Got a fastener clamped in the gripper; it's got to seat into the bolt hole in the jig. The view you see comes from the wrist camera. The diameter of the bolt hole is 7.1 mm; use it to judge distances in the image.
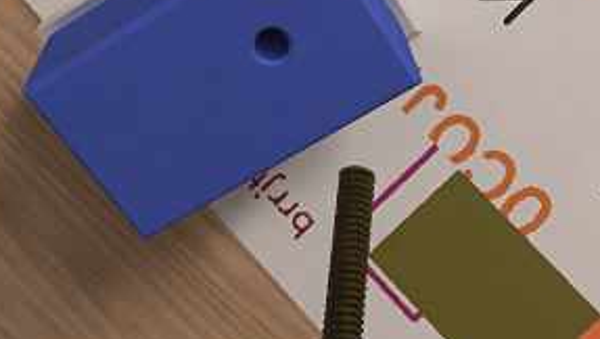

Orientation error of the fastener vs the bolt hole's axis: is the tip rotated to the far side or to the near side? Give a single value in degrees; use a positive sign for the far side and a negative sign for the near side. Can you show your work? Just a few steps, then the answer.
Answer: Tip at (357, 174)
20 mm back along its center line: (346, 292)
If it were straight, that would be at (372, 247)
The difference has a component of 53.0 px to the far side
At about 5.75 px/mm, that's 53.0 / 5.75 = 9.2 mm
Its rear end leans asin(9.2 / 20) = 27° that way, so its tip points to the near side
So: -27
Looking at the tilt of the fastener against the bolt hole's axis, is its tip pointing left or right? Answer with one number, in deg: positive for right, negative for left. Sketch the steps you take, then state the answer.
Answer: Tip at (357, 174)
20 mm back along its center line: (346, 292)
If it were straight, that would be at (372, 247)
The difference has a component of 29.9 px left
At about 6.97 px/mm, that's 29.9 / 6.97 = 4.3 mm
Its rear end leans asin(4.3 / 20) = 12° that way, so its tip points right
So: +12
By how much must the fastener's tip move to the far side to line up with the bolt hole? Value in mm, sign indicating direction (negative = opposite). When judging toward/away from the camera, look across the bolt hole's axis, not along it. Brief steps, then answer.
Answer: Tip at (357, 174), bolt hole at (271, 46)
Gap along the axis ≈ 41.1 mm
Pushed straight in, it lands at (336, 67)
Its miss has a component of 29.7 px to the far side
Scale that way ≈ 4.59 px/mm
Offset = 29.7 / 4.59 = 6.5 mm
So: -6.5
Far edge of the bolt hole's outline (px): (274, 62)
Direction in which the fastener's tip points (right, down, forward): [0.15, -0.78, 0.61]
